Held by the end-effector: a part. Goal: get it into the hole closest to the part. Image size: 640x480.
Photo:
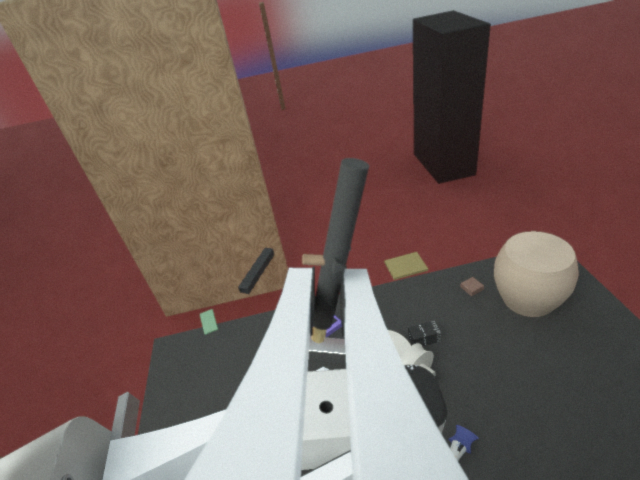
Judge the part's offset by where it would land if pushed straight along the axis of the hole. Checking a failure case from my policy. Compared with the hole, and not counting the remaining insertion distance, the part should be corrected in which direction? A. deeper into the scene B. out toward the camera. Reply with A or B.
B

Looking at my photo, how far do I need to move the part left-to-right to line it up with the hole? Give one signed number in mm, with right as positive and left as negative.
+3 mm

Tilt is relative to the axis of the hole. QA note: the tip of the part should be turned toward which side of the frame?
Right

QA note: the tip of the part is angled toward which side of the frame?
Left

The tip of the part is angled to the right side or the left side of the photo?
It is angled to the left side.

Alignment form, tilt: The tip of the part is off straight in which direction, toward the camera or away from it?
The tip is off straight by 3° toward the camera.
